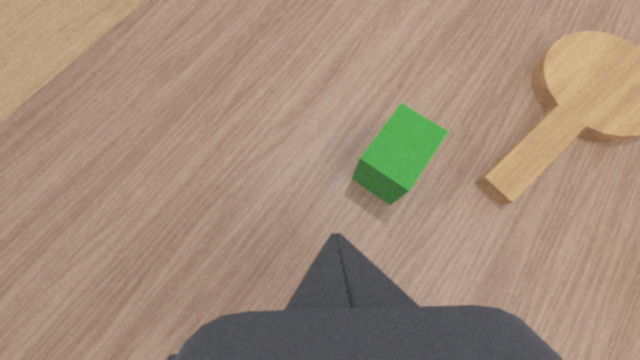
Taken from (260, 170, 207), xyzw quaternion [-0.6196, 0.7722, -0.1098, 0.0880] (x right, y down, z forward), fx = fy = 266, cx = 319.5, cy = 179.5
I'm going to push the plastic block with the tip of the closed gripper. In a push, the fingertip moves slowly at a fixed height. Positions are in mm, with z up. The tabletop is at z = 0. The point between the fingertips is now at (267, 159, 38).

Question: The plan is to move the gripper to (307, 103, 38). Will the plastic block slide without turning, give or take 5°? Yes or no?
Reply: No
